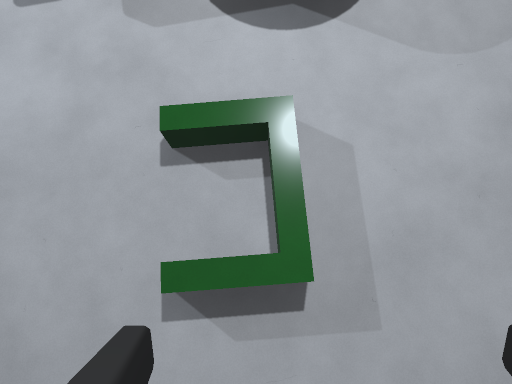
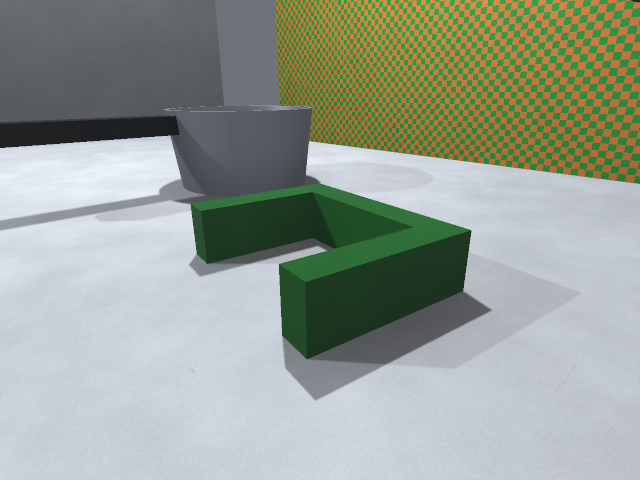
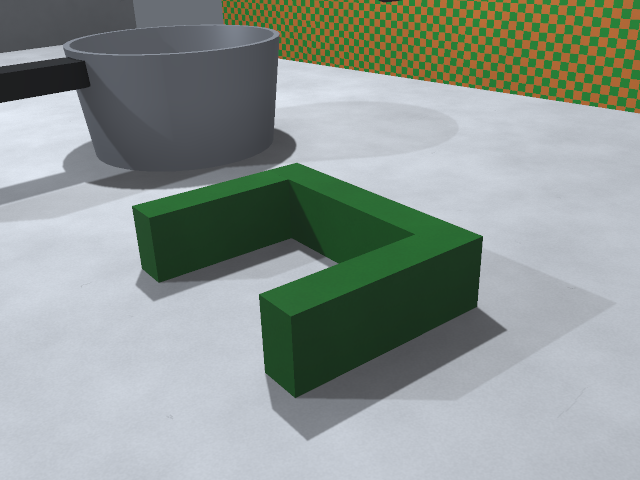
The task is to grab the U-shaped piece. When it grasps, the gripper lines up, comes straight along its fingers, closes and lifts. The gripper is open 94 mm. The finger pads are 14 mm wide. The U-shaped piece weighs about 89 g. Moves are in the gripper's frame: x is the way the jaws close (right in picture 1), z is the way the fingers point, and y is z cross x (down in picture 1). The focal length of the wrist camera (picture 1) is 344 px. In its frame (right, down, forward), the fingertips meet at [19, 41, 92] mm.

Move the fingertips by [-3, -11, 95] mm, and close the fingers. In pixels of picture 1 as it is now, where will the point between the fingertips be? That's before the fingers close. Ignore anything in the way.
[287, 200]

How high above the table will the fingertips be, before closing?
32 mm

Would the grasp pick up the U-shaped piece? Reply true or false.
false

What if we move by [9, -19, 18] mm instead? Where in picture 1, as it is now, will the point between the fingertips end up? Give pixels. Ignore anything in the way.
[347, 249]

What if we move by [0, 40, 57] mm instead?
[300, 332]

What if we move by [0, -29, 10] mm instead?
[323, 229]

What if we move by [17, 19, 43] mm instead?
[349, 309]

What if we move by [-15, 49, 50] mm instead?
[268, 358]

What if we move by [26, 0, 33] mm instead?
[382, 279]

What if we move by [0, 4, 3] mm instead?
[324, 349]

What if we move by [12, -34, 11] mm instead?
[368, 212]
